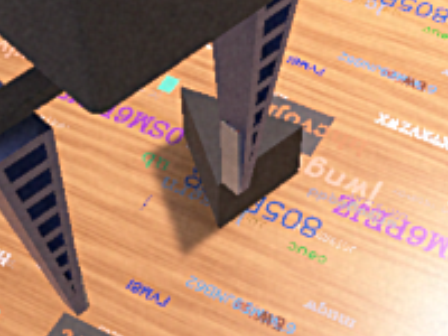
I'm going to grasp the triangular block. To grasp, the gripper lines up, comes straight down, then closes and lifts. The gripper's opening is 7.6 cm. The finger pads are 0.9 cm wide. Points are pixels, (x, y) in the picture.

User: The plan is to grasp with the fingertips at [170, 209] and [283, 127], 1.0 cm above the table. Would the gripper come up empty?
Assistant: No.
